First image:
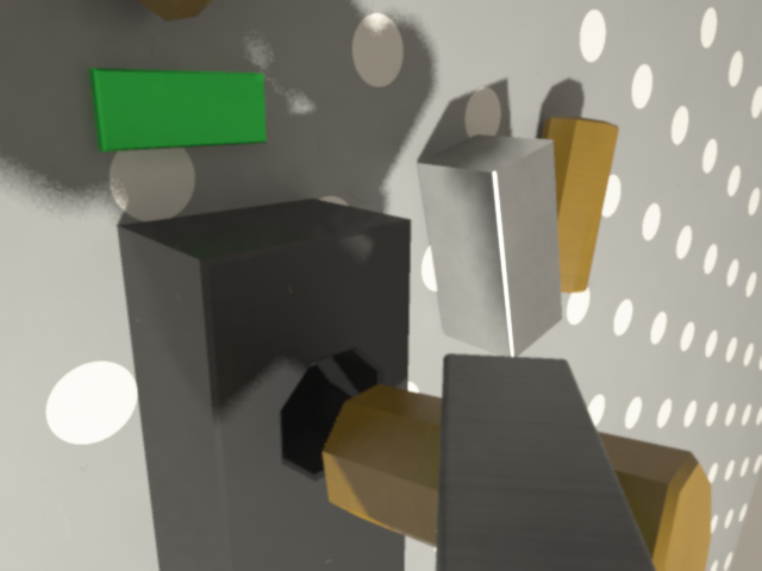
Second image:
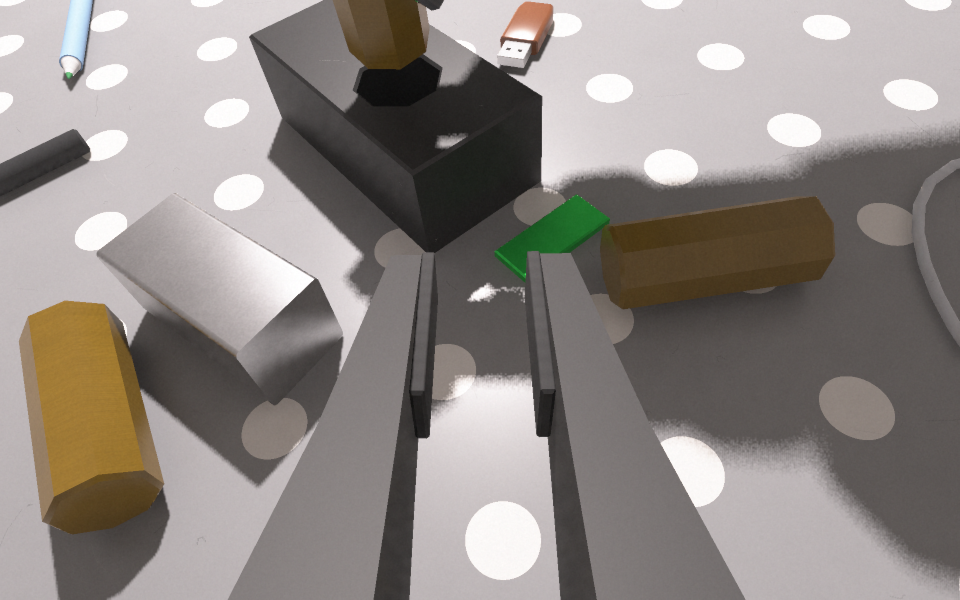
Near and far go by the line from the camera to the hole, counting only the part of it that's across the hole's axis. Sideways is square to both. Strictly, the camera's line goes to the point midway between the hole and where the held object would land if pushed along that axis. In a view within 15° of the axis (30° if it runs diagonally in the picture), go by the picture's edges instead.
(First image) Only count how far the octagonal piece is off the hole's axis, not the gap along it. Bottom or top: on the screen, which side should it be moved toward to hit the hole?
top

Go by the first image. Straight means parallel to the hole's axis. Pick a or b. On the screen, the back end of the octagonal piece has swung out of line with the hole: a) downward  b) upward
b

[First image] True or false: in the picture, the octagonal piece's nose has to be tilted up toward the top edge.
True

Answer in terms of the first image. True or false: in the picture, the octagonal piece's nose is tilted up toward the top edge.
False
